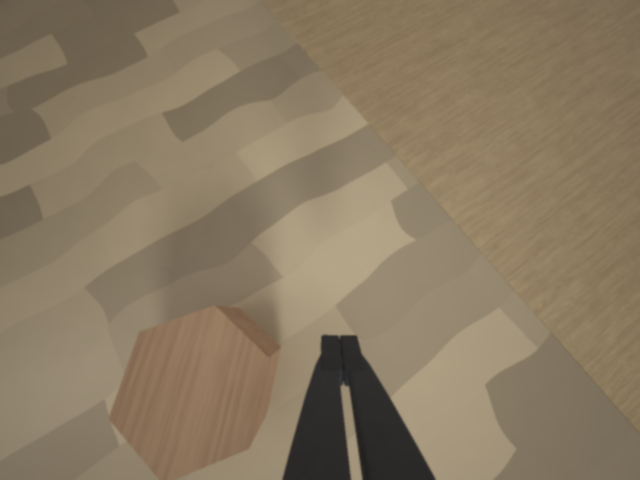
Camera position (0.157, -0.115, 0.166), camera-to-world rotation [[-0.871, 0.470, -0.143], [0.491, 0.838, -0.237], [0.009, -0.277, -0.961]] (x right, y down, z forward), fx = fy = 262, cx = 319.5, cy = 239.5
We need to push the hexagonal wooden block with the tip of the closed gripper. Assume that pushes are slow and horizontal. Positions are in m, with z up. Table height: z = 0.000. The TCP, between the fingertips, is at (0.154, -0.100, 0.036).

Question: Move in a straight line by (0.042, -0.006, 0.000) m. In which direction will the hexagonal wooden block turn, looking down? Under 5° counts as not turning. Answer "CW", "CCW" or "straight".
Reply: straight
